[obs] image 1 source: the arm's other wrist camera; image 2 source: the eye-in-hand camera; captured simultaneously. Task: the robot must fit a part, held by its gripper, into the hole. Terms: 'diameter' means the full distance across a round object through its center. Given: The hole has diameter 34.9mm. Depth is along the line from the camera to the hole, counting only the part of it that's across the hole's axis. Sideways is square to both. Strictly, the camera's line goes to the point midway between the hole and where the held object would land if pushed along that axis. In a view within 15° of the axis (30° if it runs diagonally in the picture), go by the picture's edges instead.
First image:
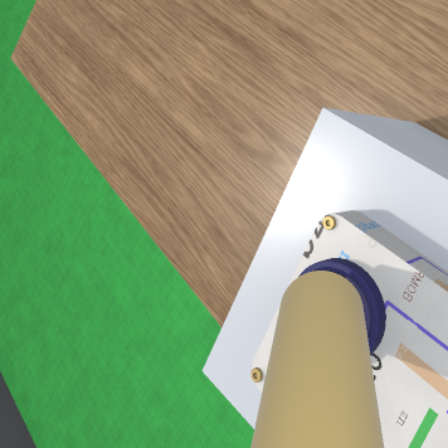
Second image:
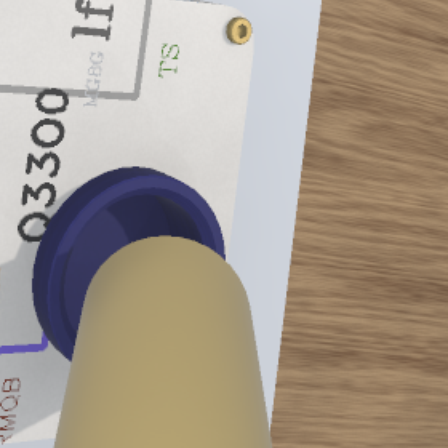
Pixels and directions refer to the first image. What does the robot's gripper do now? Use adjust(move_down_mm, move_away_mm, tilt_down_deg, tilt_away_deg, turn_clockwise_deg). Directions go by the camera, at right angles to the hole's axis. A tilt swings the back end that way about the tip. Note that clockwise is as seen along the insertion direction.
adjust(2.2, 3.7, -22, 23, 0)
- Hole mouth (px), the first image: [331, 313]
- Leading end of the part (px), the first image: [321, 312]
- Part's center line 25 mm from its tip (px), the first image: [320, 342]
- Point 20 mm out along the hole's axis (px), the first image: [306, 325]
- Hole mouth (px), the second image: [141, 279]
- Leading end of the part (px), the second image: [166, 319]
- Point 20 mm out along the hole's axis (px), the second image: [191, 312]
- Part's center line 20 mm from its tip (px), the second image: [165, 366]
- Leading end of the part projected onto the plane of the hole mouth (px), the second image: [137, 299]
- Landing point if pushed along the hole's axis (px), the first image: [335, 305]
